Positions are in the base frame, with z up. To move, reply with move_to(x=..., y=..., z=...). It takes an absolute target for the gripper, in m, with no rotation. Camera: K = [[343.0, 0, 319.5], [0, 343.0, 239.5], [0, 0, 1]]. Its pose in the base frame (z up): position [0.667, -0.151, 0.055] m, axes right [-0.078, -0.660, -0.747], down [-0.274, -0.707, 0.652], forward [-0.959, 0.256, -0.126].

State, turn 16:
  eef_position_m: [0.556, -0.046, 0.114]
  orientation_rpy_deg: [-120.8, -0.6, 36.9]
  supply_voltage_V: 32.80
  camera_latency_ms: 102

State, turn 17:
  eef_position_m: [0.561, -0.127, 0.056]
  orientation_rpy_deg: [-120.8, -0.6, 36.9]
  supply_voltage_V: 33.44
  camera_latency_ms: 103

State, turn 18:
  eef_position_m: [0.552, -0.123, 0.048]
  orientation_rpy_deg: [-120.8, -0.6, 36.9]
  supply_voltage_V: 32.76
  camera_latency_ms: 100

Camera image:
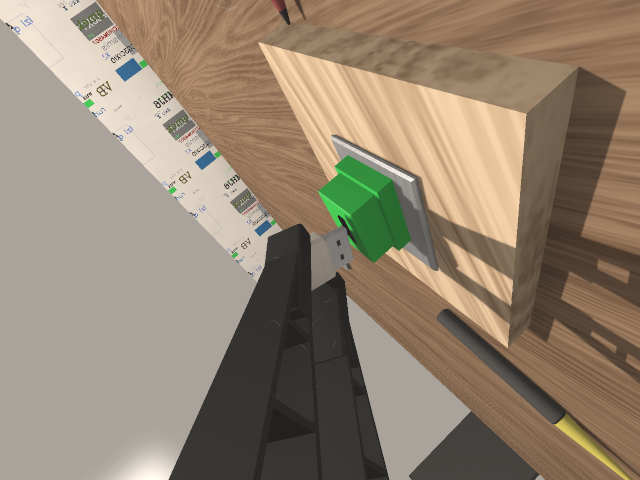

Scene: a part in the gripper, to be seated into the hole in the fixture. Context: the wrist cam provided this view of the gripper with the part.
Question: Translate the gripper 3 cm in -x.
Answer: move_to(x=0.522, y=-0.123, z=0.048)

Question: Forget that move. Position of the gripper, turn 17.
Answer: [0.561, -0.127, 0.056]

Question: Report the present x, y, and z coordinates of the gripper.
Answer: [0.552, -0.123, 0.048]
